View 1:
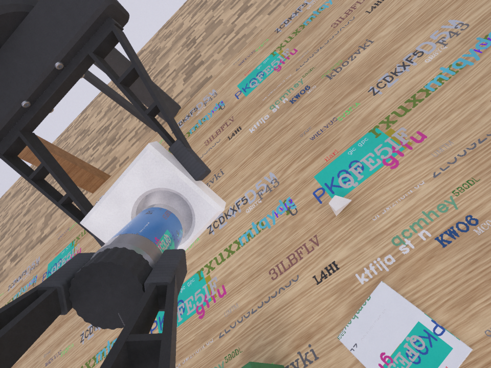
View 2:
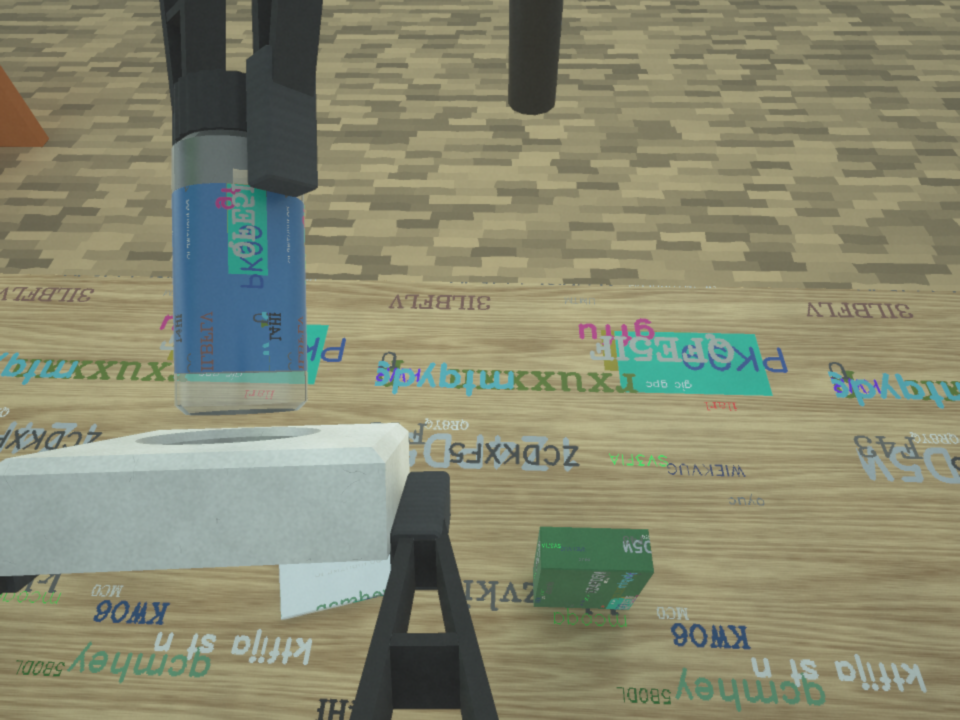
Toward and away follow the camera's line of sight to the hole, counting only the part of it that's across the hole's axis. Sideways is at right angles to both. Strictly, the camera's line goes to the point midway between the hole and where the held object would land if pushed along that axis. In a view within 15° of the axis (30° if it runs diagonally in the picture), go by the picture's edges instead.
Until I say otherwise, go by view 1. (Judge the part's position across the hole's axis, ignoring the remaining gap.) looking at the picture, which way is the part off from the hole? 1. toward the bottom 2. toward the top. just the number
1

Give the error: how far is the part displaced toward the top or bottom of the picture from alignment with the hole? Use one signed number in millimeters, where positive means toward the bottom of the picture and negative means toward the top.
+2.6 mm
